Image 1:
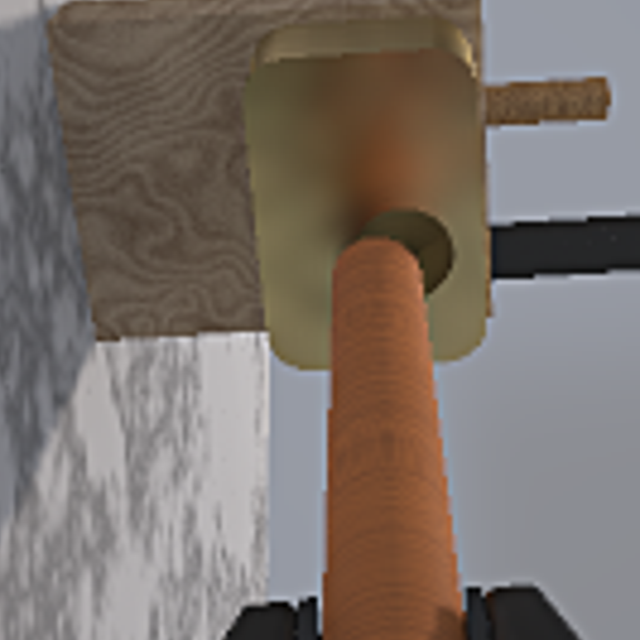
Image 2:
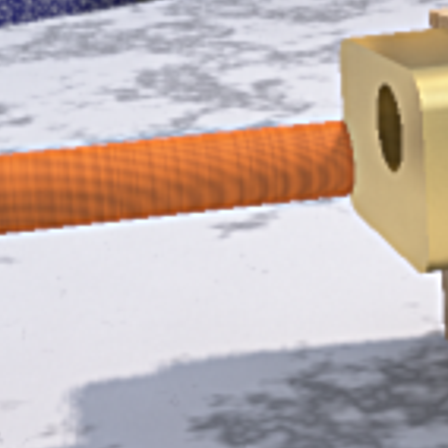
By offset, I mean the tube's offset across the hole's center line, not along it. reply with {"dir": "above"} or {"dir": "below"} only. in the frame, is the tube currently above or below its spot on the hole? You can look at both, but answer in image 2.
{"dir": "below"}
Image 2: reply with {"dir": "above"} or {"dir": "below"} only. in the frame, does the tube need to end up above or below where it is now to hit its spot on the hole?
{"dir": "above"}
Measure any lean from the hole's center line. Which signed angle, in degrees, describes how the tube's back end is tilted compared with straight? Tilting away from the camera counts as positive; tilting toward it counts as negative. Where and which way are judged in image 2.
+2°
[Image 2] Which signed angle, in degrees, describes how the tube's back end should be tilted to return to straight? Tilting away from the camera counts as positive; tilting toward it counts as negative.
-2°
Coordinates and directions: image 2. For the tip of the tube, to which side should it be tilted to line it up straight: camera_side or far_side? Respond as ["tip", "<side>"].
["tip", "far_side"]
